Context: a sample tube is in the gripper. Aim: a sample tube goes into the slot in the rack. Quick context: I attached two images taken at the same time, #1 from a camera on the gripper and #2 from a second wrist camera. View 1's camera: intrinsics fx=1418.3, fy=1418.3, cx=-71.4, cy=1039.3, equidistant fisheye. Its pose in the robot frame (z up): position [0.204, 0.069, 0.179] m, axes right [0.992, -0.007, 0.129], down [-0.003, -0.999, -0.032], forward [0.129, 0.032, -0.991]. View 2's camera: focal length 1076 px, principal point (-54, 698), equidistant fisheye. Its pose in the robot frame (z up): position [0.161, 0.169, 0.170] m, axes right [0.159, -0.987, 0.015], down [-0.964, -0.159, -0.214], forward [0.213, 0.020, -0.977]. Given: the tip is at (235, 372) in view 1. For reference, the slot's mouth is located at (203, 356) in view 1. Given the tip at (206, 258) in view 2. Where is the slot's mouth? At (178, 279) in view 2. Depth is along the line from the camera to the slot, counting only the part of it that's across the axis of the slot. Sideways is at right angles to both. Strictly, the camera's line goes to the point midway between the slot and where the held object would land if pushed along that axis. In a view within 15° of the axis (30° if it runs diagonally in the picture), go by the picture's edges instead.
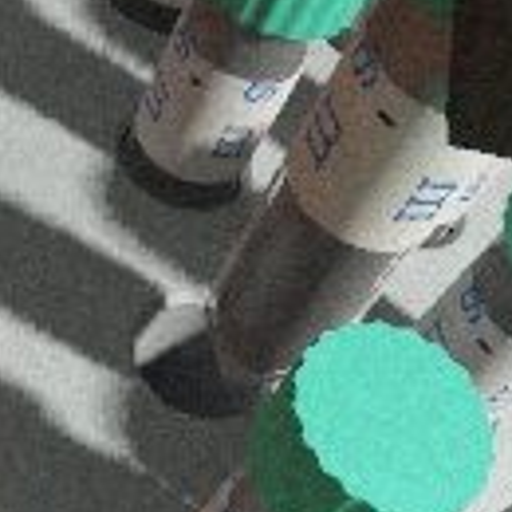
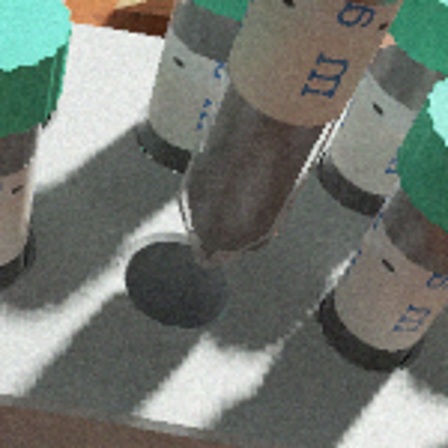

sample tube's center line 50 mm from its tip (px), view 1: (414, 110)
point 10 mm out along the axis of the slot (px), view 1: (232, 312)
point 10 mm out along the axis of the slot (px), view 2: (193, 238)
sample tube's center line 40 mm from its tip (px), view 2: (292, 70)
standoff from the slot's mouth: 2.8 mm
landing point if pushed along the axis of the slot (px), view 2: (201, 269)
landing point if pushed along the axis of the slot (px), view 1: (227, 383)

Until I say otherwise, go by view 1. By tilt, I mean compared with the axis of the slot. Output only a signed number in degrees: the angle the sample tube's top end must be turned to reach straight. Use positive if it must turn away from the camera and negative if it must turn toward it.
2

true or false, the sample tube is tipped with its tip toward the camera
false

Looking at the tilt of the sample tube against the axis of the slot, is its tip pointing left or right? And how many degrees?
right, 1°

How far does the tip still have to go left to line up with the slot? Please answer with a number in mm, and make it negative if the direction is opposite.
3.9

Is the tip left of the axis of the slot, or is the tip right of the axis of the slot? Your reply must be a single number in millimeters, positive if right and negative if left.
3.9
